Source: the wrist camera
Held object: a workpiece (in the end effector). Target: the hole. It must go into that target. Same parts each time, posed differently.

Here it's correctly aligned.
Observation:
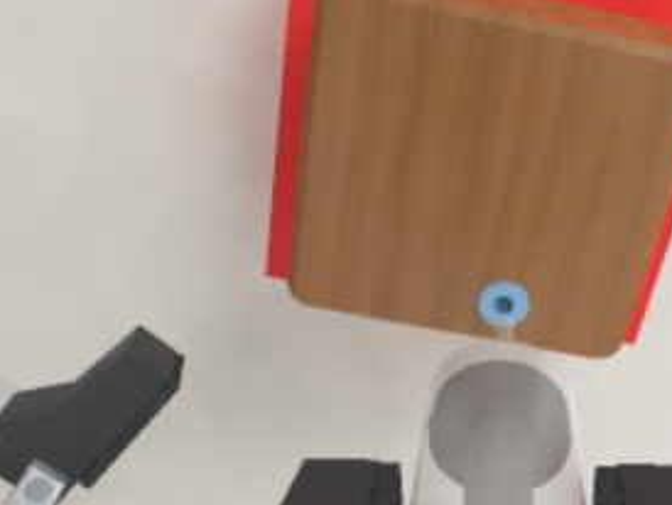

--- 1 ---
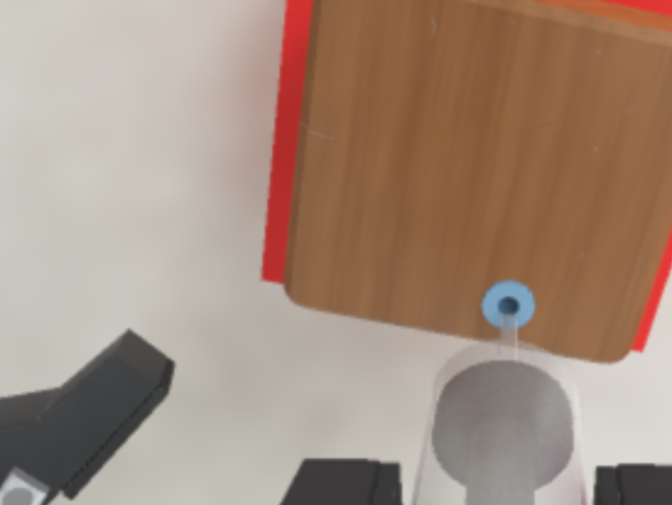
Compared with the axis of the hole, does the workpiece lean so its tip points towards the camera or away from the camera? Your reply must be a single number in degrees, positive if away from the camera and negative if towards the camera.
-2

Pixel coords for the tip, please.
(508, 320)

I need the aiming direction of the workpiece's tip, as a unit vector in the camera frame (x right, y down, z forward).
[0.03, -0.44, 0.90]

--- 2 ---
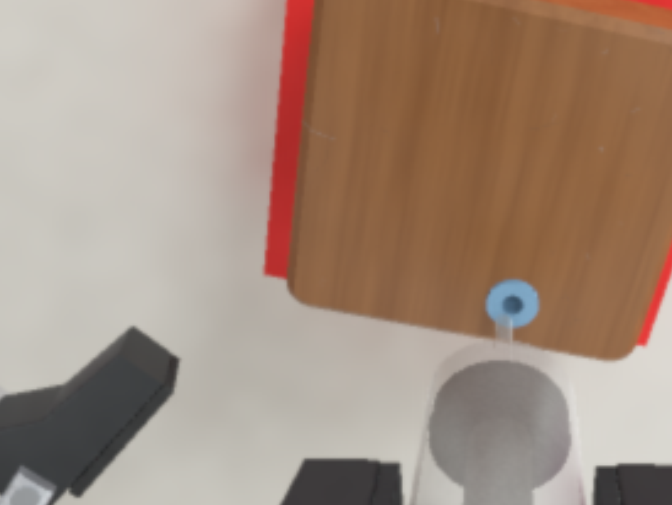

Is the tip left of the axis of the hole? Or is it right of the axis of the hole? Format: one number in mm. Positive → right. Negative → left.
-1.7

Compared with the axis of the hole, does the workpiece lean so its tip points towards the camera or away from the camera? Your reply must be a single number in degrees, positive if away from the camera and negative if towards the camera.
0

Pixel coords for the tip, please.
(503, 320)

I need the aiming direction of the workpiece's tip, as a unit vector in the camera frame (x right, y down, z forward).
[0.01, -0.44, 0.90]

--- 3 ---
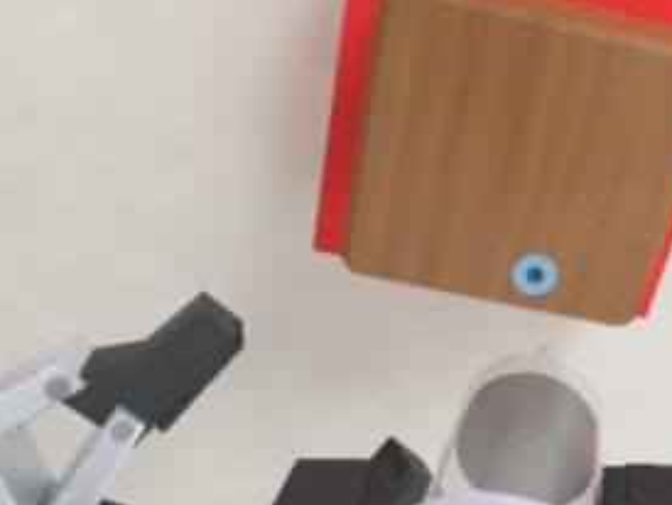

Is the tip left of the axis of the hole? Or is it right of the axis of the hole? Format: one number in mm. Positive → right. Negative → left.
+1.7

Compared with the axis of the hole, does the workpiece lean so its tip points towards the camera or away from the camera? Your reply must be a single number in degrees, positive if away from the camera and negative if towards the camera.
+7

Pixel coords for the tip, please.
(546, 349)

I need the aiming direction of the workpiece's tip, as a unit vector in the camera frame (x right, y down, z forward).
[0.14, -0.32, 0.94]

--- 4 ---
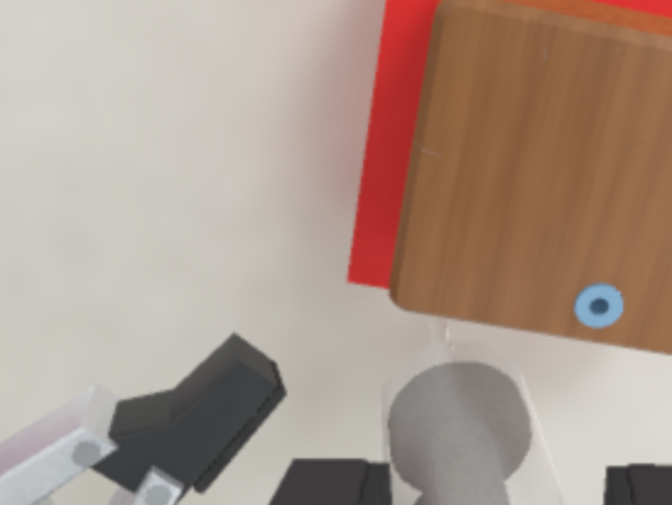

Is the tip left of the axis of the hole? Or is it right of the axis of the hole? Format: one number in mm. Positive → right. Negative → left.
-31.6

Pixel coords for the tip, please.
(438, 323)

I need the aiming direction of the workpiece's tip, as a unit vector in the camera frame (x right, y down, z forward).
[-0.19, -0.43, 0.88]
